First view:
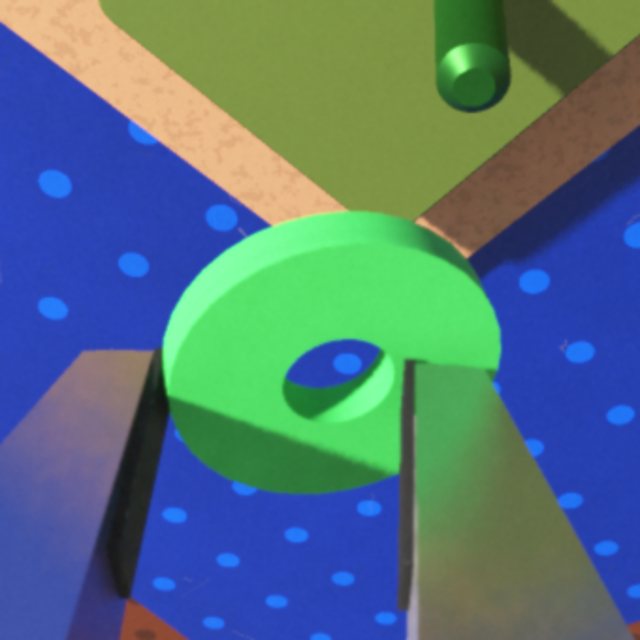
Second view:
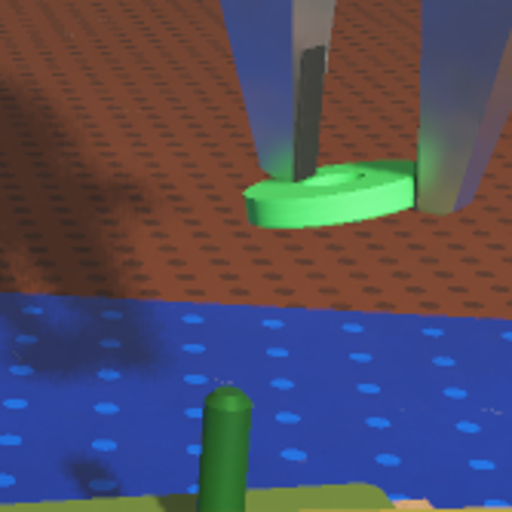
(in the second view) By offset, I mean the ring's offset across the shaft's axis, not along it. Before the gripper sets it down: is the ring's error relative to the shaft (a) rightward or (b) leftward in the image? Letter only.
a

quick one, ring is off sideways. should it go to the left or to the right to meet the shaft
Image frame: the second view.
to the left

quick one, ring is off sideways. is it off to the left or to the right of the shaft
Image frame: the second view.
to the right

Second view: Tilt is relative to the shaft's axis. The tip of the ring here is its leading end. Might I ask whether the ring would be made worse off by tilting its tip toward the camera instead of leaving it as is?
Yes

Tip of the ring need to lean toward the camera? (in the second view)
No

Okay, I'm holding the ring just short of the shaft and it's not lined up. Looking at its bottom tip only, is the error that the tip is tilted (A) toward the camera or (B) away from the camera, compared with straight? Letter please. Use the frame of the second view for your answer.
A

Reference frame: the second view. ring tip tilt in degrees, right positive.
13

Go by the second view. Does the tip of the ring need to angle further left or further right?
Further left
